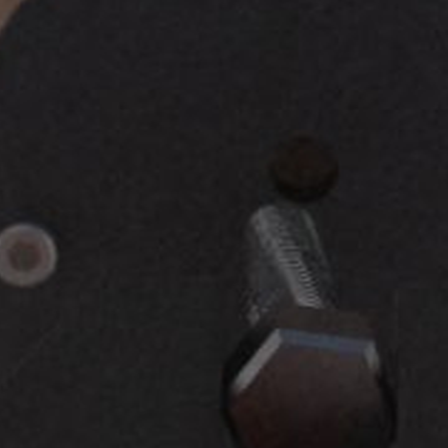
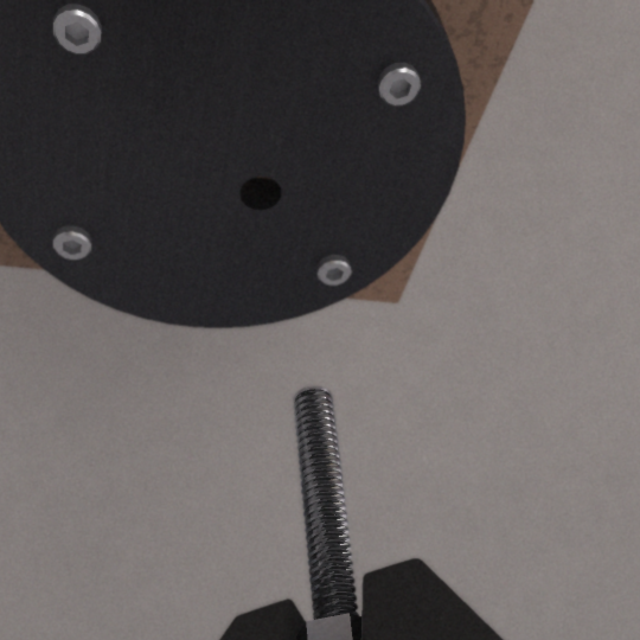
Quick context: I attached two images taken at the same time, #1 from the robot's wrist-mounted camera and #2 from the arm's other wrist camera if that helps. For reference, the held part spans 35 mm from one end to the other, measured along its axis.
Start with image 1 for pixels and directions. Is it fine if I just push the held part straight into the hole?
No. Tilt the held part's rear end 2° left, pivoting on its tip. Move the held part 2 mm right and 4 mm down in the image. Then guide it straight in.
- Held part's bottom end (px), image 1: (280, 238)
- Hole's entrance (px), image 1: (303, 169)
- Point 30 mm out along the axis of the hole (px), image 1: (311, 270)
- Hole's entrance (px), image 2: (260, 193)
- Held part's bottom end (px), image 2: (312, 396)
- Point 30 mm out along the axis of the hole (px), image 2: (279, 353)
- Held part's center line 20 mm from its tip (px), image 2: (328, 545)
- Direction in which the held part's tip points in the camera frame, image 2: [-0.10, -0.83, 0.54]
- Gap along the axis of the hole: 35 mm
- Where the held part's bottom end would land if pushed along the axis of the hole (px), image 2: (286, 205)
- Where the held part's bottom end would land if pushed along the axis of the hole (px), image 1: (278, 126)
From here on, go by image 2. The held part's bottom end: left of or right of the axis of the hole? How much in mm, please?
3 mm right
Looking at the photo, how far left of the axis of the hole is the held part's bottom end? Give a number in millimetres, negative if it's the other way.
-3
